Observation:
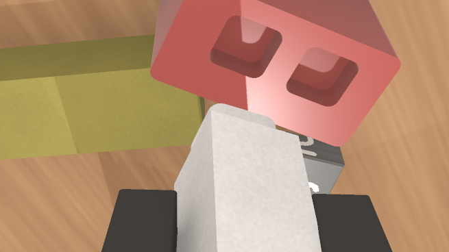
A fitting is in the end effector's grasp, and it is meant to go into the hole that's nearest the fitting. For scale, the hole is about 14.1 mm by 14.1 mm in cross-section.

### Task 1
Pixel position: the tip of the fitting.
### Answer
(232, 134)
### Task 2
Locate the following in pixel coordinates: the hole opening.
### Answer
(245, 47)
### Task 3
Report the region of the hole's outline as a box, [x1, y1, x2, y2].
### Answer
[205, 12, 286, 80]
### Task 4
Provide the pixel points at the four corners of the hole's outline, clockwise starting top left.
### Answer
(231, 12), (286, 34), (258, 80), (205, 60)
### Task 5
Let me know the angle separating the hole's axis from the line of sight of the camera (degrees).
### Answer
30 degrees
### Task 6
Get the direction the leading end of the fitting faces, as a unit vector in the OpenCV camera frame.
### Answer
[0.00, -0.56, 0.83]
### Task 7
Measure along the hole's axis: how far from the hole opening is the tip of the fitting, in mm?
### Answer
29.6 mm
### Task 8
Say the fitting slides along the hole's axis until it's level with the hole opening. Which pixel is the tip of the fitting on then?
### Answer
(227, 57)
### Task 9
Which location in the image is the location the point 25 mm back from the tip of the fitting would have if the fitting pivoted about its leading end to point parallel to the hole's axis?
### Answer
(238, 228)
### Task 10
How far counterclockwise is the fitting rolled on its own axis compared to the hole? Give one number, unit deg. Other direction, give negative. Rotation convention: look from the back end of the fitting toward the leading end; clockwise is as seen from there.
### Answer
3
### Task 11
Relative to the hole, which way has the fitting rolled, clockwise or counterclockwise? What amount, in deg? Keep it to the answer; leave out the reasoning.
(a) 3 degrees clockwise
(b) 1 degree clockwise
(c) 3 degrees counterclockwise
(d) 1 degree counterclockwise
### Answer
c
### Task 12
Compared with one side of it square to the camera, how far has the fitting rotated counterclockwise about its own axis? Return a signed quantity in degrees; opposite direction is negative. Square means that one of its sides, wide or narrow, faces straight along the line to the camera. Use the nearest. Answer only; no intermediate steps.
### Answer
-26
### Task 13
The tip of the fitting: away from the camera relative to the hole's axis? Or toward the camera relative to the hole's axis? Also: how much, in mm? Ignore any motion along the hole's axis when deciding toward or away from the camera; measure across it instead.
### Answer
away, 2.2 mm
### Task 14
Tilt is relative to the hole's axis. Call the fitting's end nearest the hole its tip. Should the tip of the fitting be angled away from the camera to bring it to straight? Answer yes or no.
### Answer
yes
